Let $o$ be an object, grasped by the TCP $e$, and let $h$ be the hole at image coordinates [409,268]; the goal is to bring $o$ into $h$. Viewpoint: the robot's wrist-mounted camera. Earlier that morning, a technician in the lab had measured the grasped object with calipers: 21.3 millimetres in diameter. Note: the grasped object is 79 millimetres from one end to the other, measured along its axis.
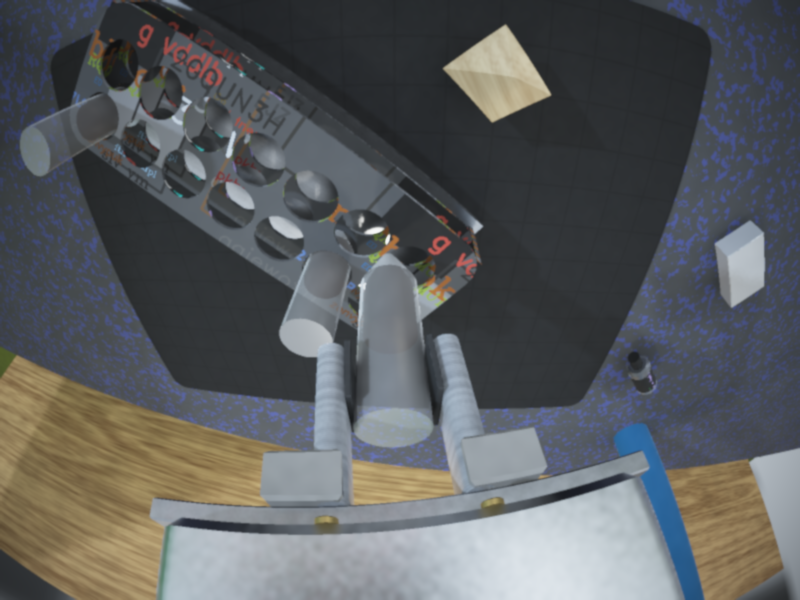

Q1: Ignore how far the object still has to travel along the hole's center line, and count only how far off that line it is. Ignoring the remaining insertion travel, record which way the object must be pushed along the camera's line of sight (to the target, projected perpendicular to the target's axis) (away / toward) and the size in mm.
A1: Away, 11.8 mm
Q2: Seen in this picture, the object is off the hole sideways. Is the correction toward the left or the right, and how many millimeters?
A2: Toward the right, 9.4 mm
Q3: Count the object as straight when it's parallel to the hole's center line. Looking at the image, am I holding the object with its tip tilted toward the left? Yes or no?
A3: Yes
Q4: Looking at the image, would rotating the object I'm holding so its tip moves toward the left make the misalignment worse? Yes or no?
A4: Yes
